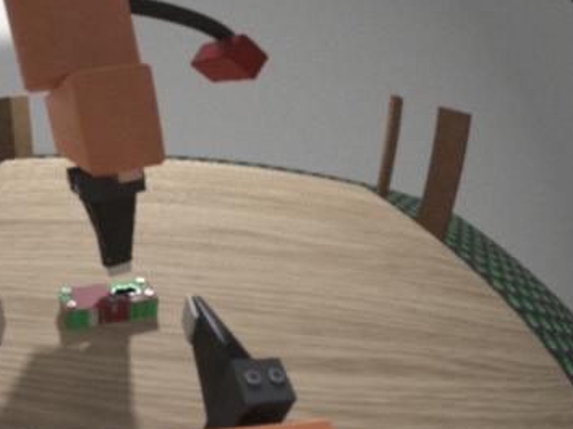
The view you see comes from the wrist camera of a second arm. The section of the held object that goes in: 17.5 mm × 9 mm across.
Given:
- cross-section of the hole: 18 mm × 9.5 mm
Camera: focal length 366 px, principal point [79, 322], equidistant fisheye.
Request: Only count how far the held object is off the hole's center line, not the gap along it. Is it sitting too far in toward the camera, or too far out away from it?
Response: Too far out away from it
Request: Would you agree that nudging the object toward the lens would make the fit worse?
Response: No
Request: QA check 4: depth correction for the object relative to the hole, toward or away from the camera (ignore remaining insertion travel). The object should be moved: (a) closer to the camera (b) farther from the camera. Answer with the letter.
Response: a
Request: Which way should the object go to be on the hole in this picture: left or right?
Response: right
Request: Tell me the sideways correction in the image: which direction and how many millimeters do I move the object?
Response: Right, 4.8 mm
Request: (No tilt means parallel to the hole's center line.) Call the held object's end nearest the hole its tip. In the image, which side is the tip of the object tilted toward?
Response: Right
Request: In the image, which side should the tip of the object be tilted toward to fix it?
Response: Left
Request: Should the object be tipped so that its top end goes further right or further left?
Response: right
